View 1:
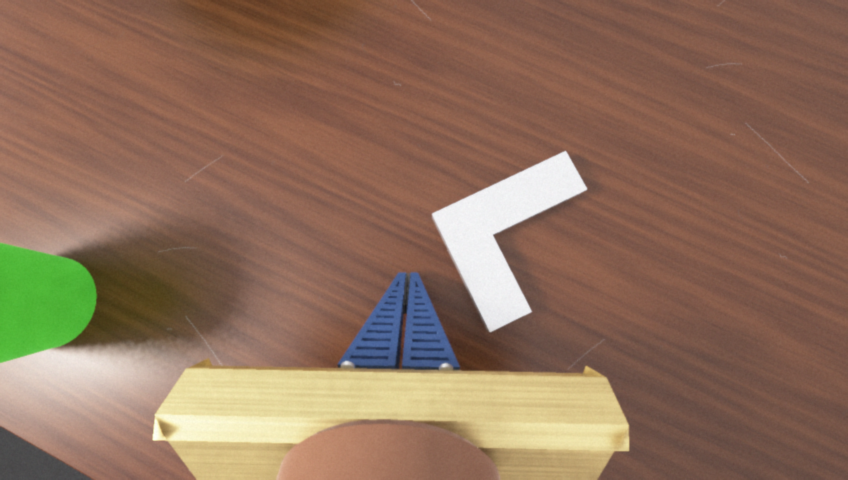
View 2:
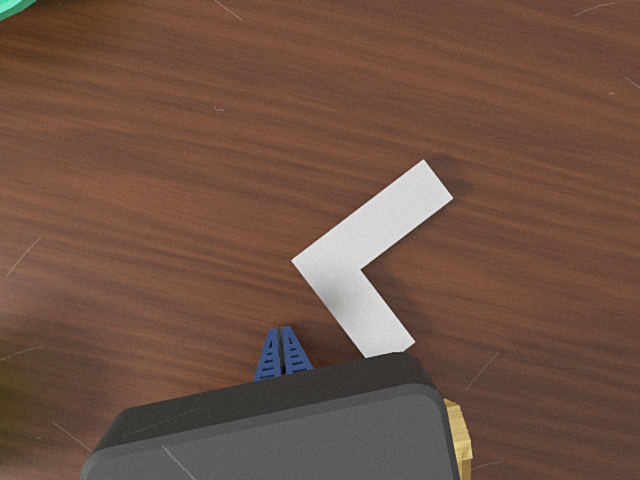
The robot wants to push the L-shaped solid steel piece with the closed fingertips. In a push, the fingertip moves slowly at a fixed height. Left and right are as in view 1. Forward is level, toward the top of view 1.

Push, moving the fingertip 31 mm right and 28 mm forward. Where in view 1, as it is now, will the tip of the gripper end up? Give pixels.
[465, 225]

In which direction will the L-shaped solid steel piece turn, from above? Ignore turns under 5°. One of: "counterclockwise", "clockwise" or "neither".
clockwise

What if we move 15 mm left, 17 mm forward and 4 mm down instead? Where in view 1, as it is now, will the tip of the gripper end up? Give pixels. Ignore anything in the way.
[381, 246]

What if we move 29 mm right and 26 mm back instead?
[463, 328]
